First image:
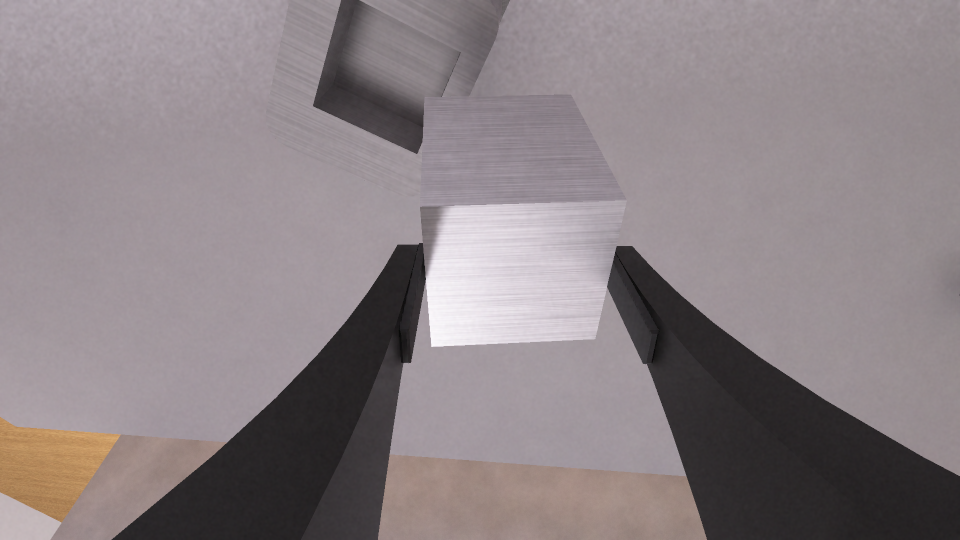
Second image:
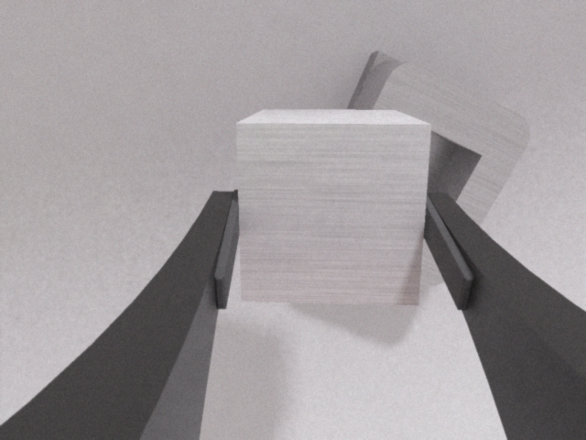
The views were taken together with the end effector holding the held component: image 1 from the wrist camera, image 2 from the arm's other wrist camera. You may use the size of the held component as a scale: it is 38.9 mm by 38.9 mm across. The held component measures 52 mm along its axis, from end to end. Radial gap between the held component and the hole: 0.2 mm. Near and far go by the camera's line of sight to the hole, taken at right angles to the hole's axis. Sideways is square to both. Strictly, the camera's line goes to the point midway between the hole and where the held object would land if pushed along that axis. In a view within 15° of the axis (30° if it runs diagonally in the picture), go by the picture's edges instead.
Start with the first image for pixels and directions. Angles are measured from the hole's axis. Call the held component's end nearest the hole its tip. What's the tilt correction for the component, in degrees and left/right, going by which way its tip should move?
8° right
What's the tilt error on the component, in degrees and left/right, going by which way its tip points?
8° left
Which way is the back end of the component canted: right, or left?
It's canted right.
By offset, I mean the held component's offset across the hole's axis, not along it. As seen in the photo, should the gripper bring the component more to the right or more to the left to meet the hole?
It should bring it more to the left.
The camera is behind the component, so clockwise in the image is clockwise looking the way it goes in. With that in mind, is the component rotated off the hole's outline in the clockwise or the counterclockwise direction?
It's rotated off in the counterclockwise direction.
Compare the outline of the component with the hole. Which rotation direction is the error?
Counterclockwise
